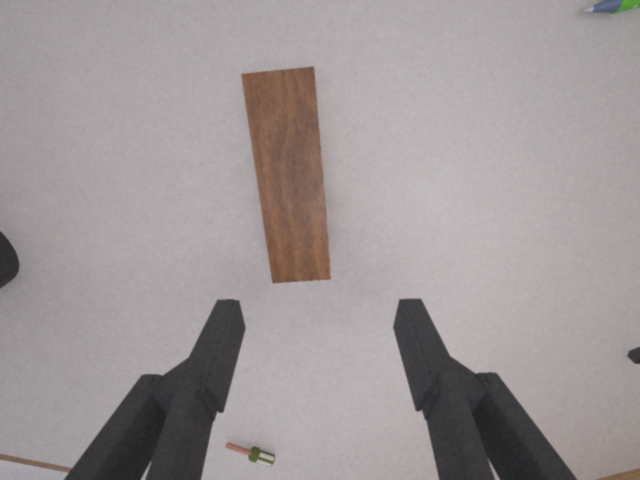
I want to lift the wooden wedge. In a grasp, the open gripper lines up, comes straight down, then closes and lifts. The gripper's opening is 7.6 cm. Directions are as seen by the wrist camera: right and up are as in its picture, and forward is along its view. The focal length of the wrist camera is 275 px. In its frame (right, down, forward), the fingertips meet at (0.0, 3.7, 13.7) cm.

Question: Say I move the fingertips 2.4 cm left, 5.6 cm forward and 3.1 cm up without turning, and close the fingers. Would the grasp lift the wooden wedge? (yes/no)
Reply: yes

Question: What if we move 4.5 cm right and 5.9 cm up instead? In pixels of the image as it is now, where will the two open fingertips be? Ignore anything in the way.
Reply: (333, 196) and (486, 195)

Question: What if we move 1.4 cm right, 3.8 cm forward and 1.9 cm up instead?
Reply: (282, 268) and (401, 267)

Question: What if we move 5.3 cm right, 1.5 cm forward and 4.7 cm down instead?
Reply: (346, 391) and (483, 390)

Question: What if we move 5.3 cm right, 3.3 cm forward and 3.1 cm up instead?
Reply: (344, 249) and (467, 249)
